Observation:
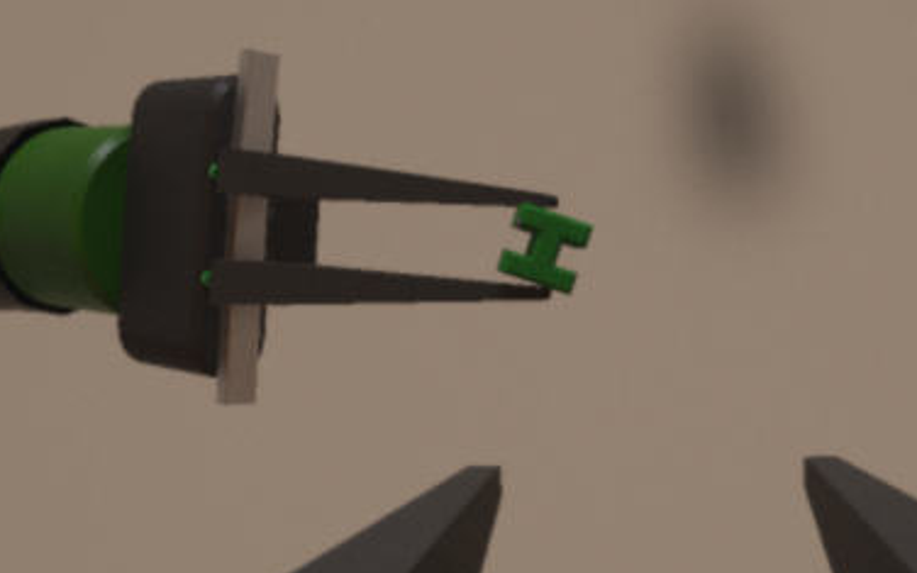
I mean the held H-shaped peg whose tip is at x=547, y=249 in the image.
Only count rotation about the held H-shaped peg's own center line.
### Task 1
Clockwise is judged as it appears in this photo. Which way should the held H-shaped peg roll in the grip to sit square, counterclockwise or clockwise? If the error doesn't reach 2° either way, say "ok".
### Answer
counterclockwise

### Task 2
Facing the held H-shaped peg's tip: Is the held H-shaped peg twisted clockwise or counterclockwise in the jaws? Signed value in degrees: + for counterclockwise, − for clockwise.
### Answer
-15

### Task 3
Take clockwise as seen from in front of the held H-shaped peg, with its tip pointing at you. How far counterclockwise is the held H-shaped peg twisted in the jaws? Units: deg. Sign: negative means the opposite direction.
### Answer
-15
